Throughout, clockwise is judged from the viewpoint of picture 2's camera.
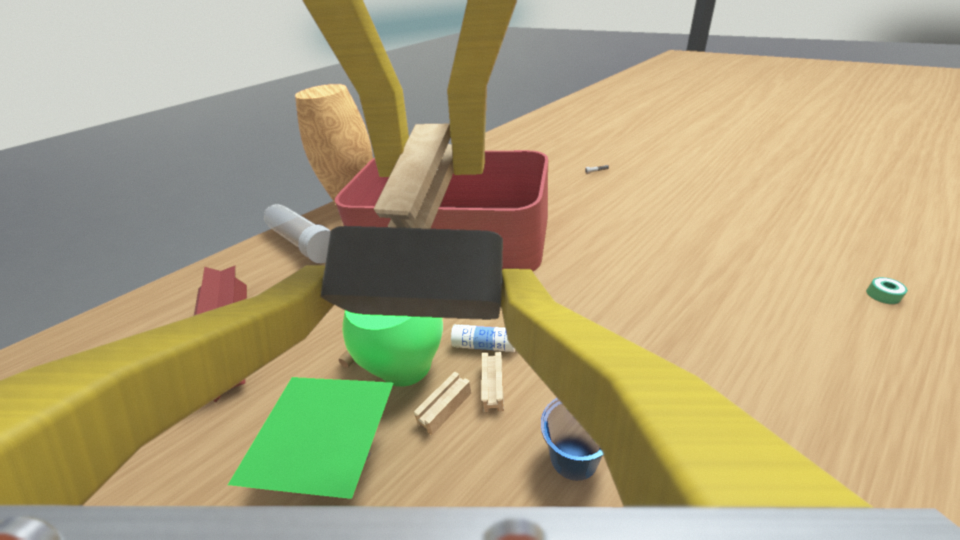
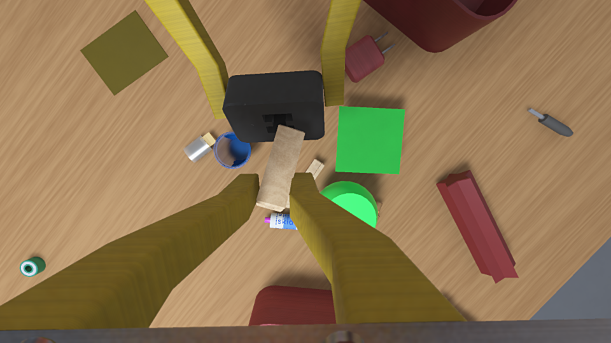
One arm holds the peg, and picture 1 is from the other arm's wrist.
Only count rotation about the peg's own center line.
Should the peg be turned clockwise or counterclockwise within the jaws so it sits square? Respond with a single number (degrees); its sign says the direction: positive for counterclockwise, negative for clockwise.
12.0

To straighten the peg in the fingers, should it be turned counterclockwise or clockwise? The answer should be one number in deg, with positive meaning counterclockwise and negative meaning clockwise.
12.0
